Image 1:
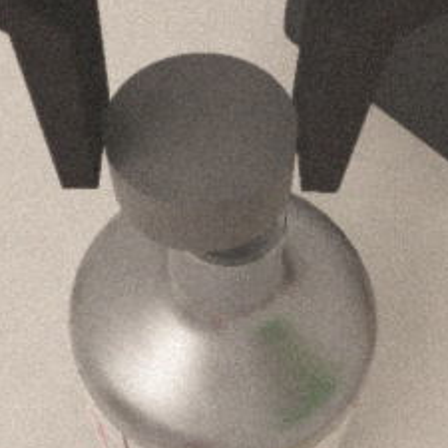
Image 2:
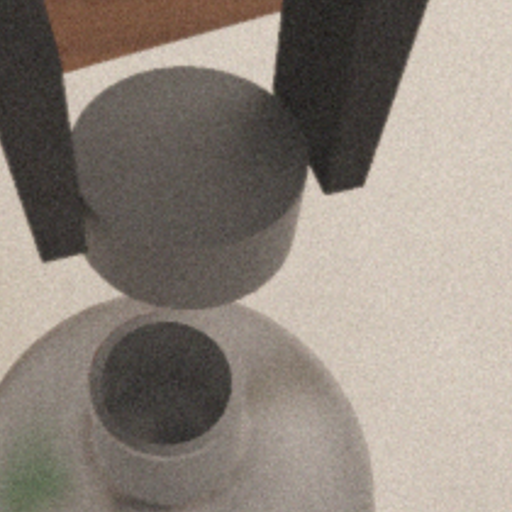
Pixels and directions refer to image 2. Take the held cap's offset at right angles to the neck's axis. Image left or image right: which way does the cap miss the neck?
Image right
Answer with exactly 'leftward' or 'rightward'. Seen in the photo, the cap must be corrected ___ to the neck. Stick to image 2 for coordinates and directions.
leftward
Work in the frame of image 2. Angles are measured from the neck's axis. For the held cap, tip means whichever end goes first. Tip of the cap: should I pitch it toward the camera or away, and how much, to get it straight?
Away, 2°
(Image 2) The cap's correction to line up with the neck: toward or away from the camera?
Toward
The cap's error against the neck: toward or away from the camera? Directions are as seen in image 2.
Away
